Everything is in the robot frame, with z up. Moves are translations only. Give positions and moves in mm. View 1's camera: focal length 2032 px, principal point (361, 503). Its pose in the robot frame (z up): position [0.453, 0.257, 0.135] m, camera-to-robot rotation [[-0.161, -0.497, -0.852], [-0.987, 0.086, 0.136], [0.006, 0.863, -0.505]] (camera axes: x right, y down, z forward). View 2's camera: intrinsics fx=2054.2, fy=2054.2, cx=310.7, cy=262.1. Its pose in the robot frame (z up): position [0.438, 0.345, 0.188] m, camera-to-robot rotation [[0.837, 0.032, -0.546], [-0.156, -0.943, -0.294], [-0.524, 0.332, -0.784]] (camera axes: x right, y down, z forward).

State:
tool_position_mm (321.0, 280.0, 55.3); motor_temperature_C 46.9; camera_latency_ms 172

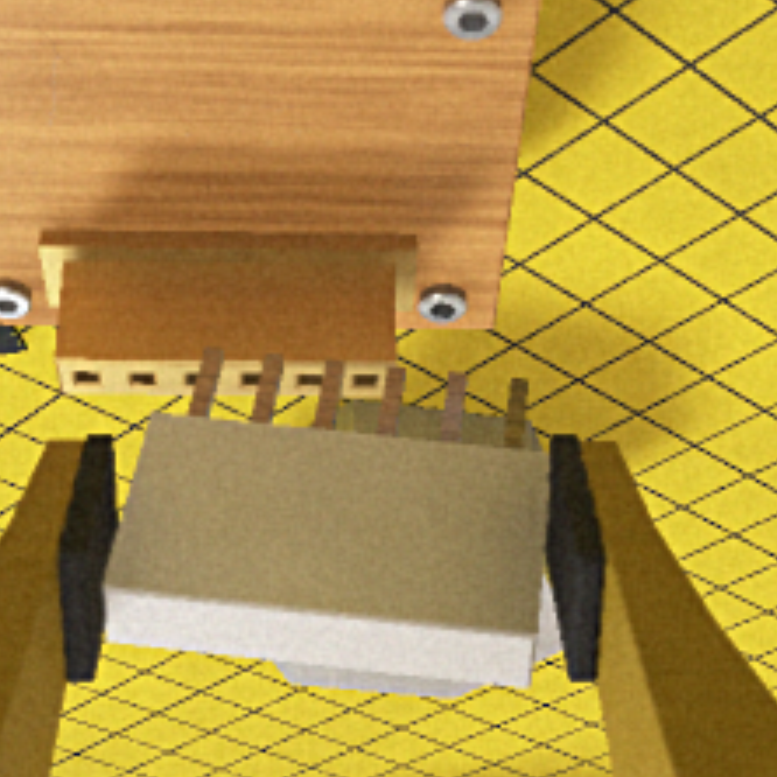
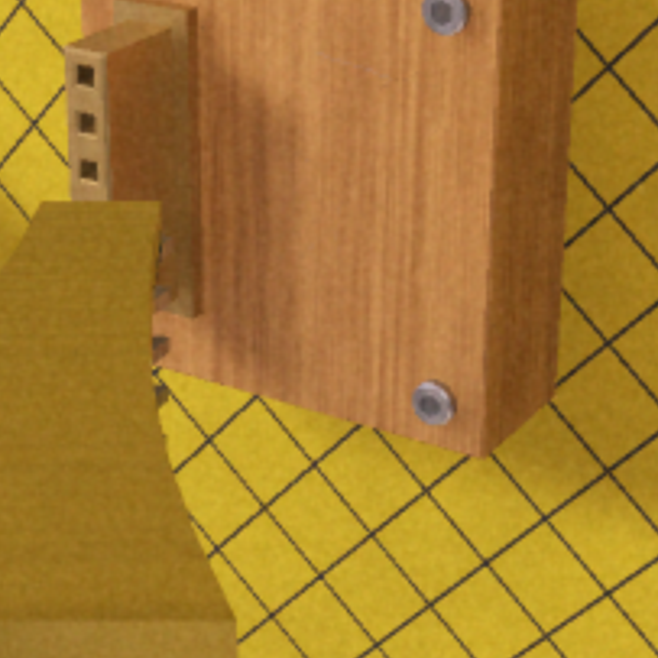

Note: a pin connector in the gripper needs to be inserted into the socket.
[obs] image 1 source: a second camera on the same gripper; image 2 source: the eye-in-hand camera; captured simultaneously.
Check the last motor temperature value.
46.9 C
